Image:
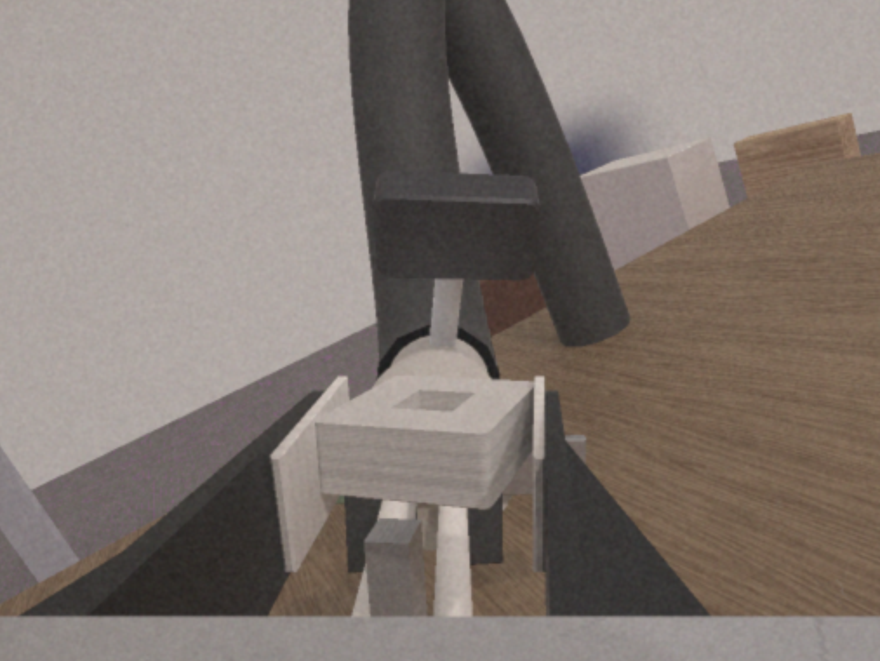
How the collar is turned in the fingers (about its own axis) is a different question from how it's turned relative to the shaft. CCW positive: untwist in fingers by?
+15°
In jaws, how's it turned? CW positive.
+15°
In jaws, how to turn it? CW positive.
-15°
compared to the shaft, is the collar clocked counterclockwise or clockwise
clockwise
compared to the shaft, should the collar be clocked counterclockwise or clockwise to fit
counterclockwise
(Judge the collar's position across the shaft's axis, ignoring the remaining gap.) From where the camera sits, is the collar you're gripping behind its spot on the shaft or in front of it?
In front
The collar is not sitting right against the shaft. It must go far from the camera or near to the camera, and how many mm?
Far from the camera, by 5.2 mm.
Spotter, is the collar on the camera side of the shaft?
Yes
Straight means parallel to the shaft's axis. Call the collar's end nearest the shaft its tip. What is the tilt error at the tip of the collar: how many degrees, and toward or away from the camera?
3° toward the camera
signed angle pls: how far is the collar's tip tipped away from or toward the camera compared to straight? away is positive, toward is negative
-3°
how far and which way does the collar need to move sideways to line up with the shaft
7.7 mm left
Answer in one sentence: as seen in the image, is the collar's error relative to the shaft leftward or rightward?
Its error is rightward.
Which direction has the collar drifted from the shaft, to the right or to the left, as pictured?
It has drifted to the right.
